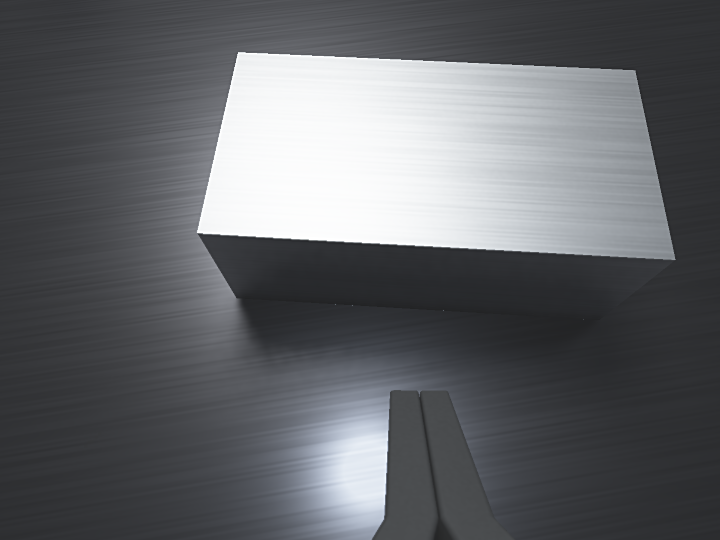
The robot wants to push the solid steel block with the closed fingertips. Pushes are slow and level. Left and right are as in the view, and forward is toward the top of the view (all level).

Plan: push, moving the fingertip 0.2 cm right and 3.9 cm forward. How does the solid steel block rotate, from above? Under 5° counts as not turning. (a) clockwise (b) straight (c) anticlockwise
b

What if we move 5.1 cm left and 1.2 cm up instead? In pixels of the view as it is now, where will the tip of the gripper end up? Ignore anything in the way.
(109, 428)
